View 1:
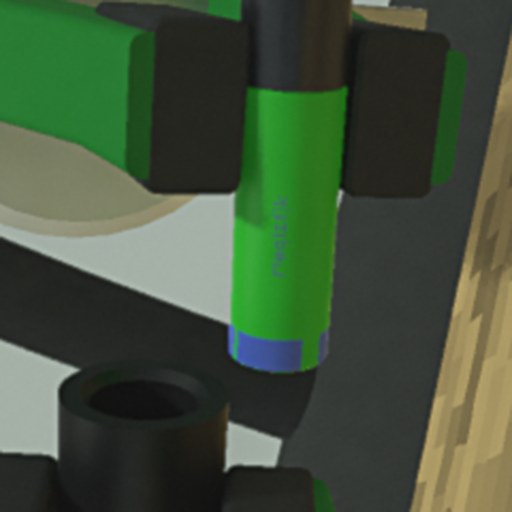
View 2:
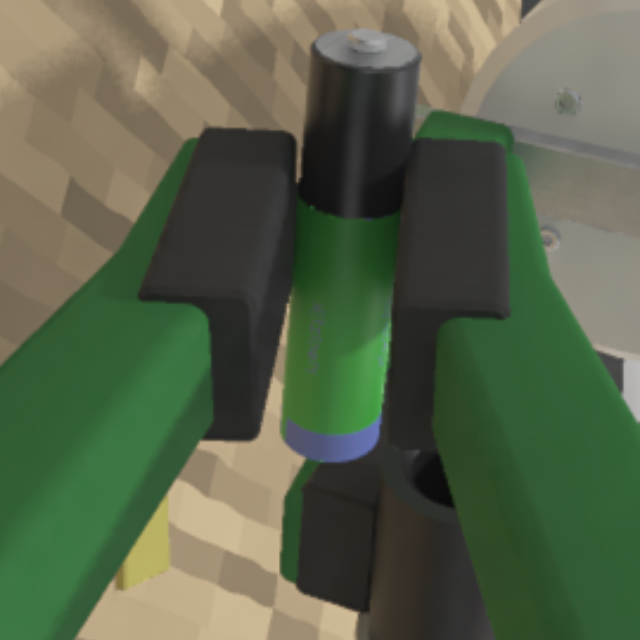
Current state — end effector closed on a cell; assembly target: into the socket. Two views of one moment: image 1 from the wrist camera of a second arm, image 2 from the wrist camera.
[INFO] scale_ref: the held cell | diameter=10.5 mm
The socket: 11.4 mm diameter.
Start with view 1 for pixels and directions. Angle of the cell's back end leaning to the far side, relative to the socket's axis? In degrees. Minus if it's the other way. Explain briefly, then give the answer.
If it were straight, the cell would be seen about 68° from end-on
It's seen about 66° from end-on
Its back end leans 68 - 66 = 2° to the near side, so its tip points to the far side
=> -2
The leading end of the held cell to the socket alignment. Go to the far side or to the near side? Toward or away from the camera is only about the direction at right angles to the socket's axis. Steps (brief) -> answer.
View 1: tip at [277, 353], socket at [143, 392]
View 2: tip at [329, 433], socket at [464, 465]
Let g be the gap along the axis, d the offset away from view 1's camera, and s the offset to the right in view 1
s ≈ 13.9 mm
In view 1 it looks 4.5 mm out along the axis: 0.91 g + 0.41 d - 0.03 s = 4.5
In view 2 it looks 1.7 mm out along the axis: 0.77 g - 0.62 d + 0.15 s = 1.7
Solving: g = 3.3 mm, d = 4.7 mm
=> near side
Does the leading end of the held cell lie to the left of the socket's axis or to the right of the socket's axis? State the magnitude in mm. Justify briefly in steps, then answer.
Tip at [277, 353], socket at [143, 392]
Gap along the axis ≈ 3.2 mm
Pushed straight in, it lands at [275, 381]
Its miss has a component of 131.0 px right
Scale that way ≈ 9.4 px/mm
Offset = 131.0 / 9.4 = 13.9 mm
=> right, 13.9 mm
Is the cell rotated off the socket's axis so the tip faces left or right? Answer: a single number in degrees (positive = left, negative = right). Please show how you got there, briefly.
Tip at [277, 353]
30 mm back along its center line: [293, 67]
If it were straight, that would be at [299, 66]
The difference has a component of 6.6 px left
At about 10.39 px/mm, that's 6.6 / 10.39 = 0.6 mm
Its back end leans asin(0.6 / 30) = 1° that way, so its tip points right
=> -1
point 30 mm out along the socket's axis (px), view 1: [150, 100]
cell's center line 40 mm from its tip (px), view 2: [362, 87]
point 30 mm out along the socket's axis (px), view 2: [491, 224]
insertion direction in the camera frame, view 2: [-0.09, 0.91, 0.41]
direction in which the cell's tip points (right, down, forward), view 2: [-0.12, 0.91, 0.39]
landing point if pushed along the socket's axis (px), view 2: [327, 457]
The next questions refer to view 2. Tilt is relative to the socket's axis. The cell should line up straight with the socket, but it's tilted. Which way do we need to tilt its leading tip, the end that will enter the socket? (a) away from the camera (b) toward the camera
a
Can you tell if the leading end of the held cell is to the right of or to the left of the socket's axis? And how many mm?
left, 14.7 mm
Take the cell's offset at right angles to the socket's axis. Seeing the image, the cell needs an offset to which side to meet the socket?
The right
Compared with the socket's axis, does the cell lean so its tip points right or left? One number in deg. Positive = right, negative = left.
-2
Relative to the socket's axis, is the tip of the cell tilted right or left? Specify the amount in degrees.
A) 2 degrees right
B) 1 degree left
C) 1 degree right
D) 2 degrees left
D
